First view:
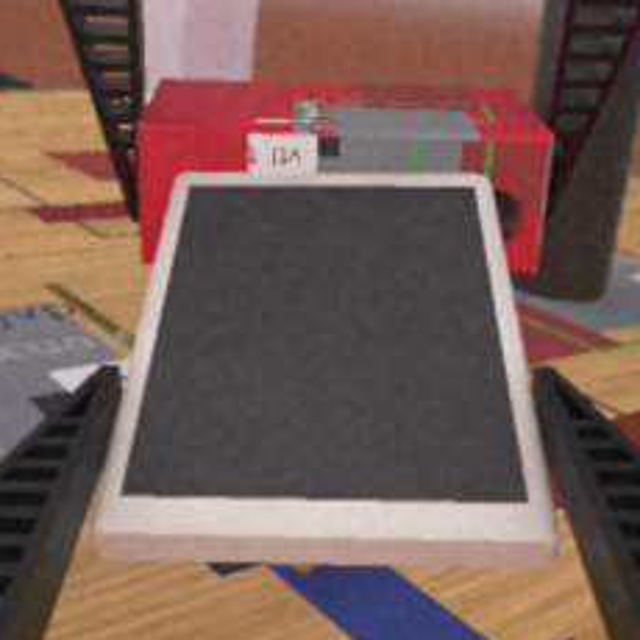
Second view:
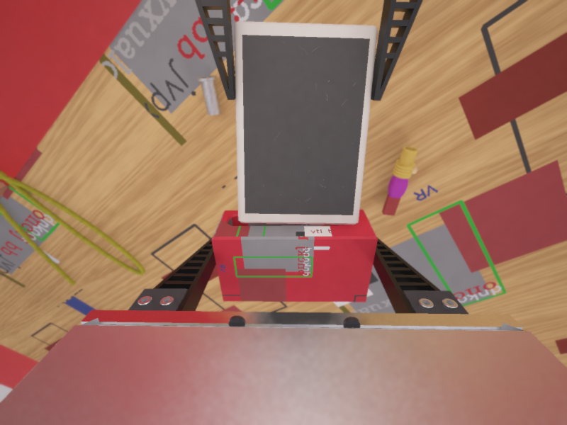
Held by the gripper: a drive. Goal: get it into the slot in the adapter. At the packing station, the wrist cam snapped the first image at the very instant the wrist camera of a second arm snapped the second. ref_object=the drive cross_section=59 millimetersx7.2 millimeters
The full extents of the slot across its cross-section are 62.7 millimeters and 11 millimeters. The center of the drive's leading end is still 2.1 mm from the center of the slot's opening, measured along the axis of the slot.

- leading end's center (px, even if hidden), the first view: (331, 187)
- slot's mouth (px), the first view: (356, 217)
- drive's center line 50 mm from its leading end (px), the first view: (326, 366)
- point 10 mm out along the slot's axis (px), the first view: (359, 235)
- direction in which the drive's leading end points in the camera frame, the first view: [0.04, -0.62, 0.78]
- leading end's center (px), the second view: (298, 222)
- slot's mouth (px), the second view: (288, 219)
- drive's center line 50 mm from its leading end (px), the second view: (302, 114)
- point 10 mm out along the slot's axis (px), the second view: (287, 202)
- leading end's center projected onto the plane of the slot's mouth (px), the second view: (298, 225)
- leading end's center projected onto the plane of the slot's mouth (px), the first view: (331, 184)

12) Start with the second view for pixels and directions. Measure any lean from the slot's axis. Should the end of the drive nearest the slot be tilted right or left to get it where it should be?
right

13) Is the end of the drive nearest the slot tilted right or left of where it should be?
left

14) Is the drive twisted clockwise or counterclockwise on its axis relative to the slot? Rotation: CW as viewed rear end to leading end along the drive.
counterclockwise

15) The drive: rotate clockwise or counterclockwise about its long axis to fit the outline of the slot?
clockwise

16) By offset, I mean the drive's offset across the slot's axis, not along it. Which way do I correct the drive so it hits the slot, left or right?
left

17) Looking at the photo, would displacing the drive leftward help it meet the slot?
Yes

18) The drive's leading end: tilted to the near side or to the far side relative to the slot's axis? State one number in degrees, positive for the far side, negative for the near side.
-15

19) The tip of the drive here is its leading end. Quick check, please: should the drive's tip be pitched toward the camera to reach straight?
No

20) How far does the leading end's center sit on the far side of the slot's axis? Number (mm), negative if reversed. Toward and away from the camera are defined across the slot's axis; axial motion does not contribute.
-6.5

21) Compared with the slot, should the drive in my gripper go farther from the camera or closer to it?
It should go farther from the camera.
